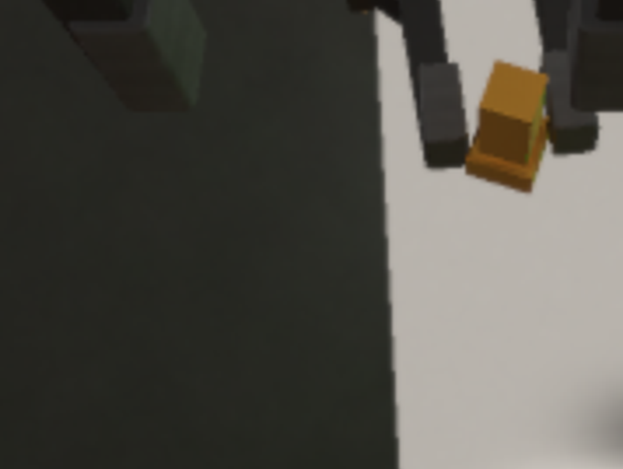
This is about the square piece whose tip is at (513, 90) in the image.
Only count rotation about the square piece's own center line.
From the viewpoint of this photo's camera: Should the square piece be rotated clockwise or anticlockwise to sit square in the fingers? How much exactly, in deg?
25° anticlockwise
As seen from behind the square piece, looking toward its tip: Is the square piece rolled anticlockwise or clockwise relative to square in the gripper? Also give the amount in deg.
25° anticlockwise
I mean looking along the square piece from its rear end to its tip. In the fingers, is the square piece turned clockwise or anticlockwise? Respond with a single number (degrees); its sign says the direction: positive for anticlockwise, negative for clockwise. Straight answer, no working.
25
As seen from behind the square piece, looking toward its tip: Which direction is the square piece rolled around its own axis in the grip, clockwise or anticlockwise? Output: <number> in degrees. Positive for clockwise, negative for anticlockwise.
-25
